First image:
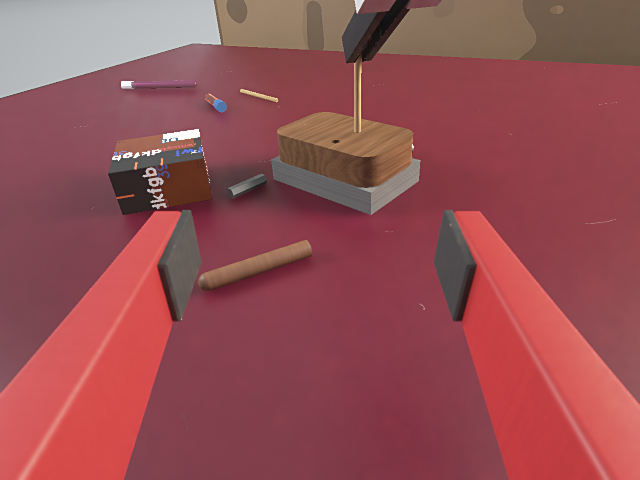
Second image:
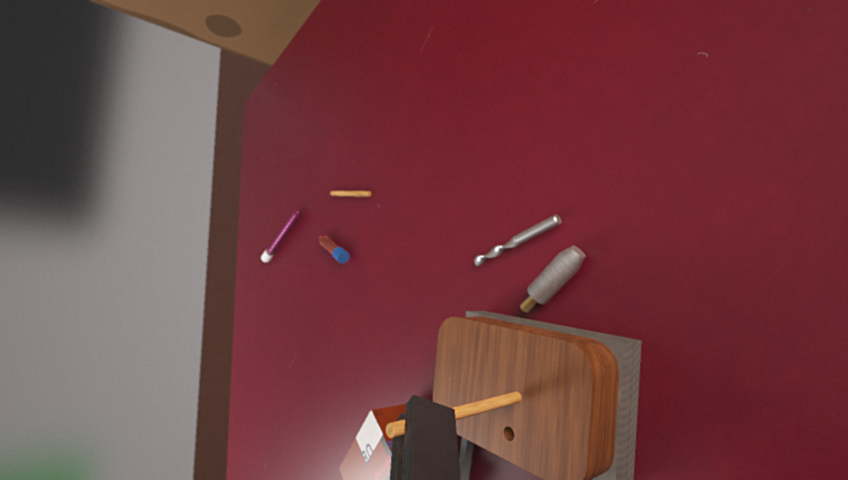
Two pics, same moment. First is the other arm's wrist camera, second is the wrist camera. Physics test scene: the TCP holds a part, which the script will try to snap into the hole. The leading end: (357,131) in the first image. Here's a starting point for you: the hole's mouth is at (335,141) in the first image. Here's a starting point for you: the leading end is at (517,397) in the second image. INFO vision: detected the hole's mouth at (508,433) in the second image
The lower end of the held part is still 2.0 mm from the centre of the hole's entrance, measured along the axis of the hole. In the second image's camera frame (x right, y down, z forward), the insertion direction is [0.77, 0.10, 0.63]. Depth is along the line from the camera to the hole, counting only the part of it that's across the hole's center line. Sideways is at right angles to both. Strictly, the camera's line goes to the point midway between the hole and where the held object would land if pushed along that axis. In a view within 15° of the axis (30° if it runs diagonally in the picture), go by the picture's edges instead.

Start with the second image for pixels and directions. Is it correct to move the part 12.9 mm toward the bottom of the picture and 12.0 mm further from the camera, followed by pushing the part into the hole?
Yes. It's already straight, so go ahead.
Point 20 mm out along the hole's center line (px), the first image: (334,110)
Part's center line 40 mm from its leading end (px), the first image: (357,68)
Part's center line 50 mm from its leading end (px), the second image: (428,420)
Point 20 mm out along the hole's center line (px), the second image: (476,442)
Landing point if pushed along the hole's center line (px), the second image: (520,396)
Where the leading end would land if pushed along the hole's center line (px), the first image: (357,134)
